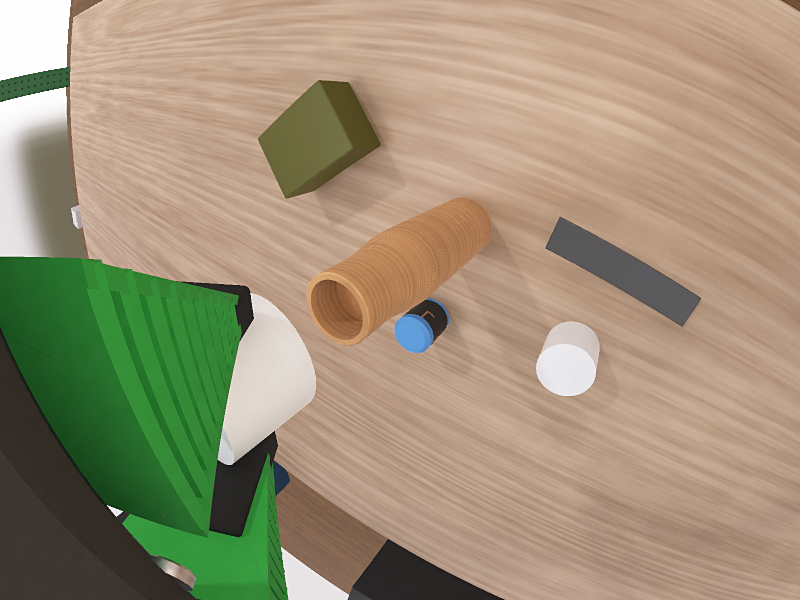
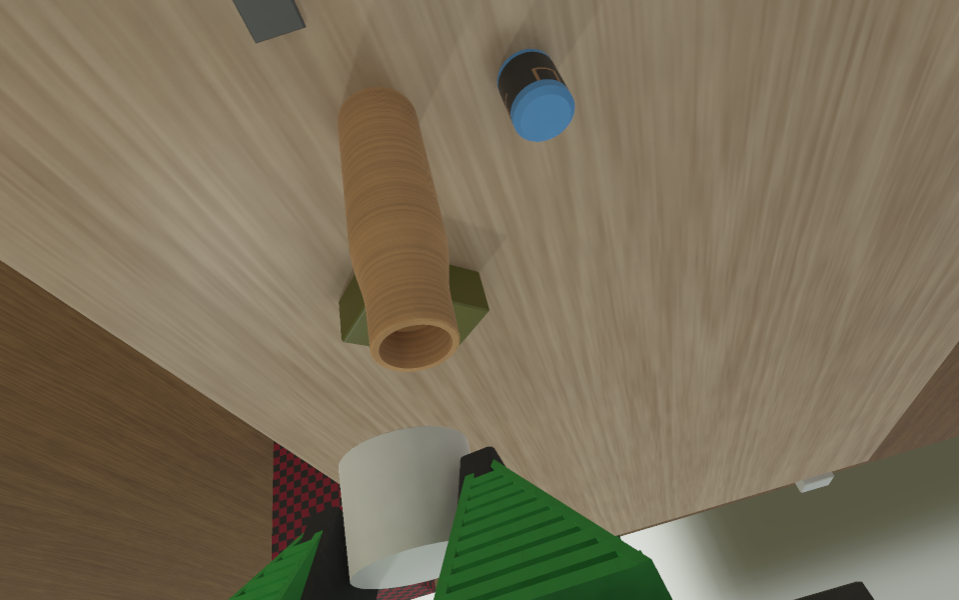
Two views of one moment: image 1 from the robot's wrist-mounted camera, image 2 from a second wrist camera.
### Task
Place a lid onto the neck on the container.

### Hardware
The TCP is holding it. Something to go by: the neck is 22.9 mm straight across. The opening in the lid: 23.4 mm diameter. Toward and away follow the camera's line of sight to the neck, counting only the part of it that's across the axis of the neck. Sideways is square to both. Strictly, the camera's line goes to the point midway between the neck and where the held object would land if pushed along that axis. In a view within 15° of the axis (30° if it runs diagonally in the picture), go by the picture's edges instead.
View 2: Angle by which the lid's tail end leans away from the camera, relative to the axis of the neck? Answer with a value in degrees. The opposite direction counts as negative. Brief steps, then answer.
Leading end at (404, 456)
20 mm back along its center line: (421, 551)
If it were straight, that would be at (417, 551)
The difference has a component of 1.1 px away from the camera
At about 1.51 px/mm, that's 1.1 / 1.51 = 0.7 mm
Its tail end leans asin(0.7 / 20) = 2° that way, so its leading end points toward the camera
Answer: 2

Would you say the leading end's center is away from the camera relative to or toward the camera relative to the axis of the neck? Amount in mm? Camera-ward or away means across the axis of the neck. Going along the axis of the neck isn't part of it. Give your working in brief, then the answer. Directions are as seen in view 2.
View 2: leading end at (404, 456), neck at (416, 347)
View 1: leading end at (270, 351), neck at (335, 310)
Let g be the gap along the axis, d the offset away from view 2's camera, and s the offset to the right in view 2
s ≈ -6.4 mm
In view 2 it looks 22.6 mm out along the axis: 0.82 g + 0.57 d + 0.02 s = 22.6
In view 1 it looks -0.5 mm across the axis (down is positive): -0.93 d + 0.36 s = -0.5
Solving: g = 29.1 mm, d = -1.9 mm
Answer: Toward, 1.9 mm

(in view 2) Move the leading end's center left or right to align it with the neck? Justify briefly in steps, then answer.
Leading end at (404, 456), neck at (416, 347)
Gap along the axis ≈ 29.0 mm
Pushed straight on, it lands at (389, 347)
Its miss has a component of 25.9 px left
Scale that way ≈ 4.03 px/mm
Offset = 25.9 / 4.03 = 6.4 mm
Answer: Right

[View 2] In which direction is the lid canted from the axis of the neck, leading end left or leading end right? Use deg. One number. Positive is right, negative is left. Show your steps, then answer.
Leading end at (404, 456)
20 mm back along its center line: (421, 551)
If it were straight, that would be at (417, 551)
The difference has a component of 3.8 px right
At about 5.18 px/mm, that's 3.8 / 5.18 = 0.7 mm
Its tail end leans asin(0.7 / 20) = 2° that way, so its leading end points left
Answer: -2
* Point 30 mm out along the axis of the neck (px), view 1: (257, 363)
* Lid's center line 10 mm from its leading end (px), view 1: (236, 373)
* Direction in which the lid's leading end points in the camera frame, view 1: [0.54, -0.39, 0.74]
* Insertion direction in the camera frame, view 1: [0.50, -0.39, 0.77]
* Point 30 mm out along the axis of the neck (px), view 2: (435, 458)
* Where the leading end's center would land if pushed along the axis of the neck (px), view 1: (348, 299)
